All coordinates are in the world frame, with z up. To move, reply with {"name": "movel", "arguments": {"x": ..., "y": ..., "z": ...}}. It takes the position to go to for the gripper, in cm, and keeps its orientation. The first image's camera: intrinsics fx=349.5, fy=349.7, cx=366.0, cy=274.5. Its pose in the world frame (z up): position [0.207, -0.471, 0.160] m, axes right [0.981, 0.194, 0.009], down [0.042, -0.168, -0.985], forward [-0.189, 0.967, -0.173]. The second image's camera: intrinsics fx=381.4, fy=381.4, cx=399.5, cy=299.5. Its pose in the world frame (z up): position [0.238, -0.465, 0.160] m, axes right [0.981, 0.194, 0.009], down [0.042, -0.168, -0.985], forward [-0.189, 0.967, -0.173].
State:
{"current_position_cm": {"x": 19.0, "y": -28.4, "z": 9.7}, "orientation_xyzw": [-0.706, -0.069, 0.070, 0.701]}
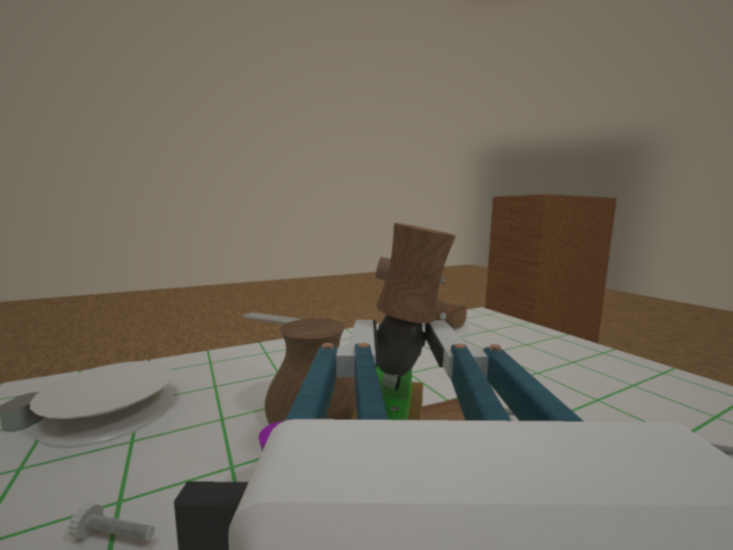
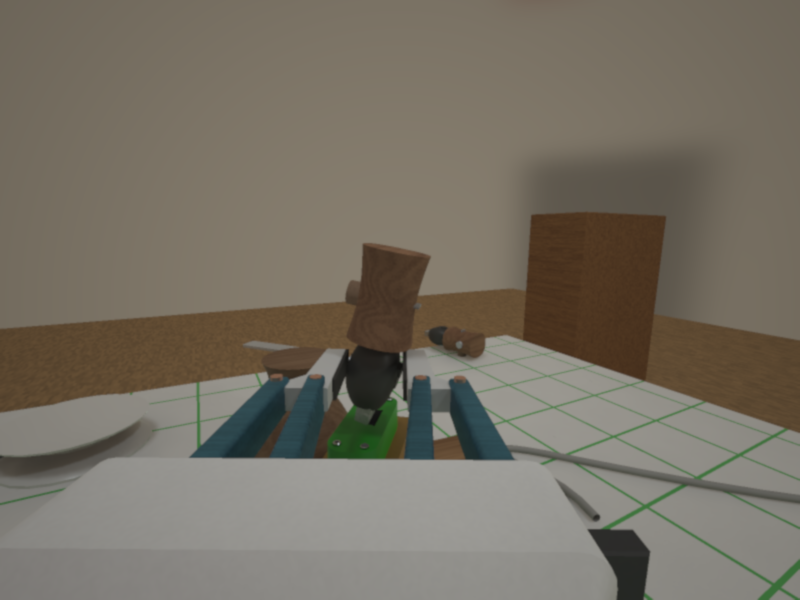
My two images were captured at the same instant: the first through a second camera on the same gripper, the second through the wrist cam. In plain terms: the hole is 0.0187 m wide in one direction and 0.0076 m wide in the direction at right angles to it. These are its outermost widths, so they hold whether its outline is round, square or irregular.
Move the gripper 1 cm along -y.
{"name": "movel", "arguments": {"x": 19.0, "y": -29.4, "z": 9.7}}
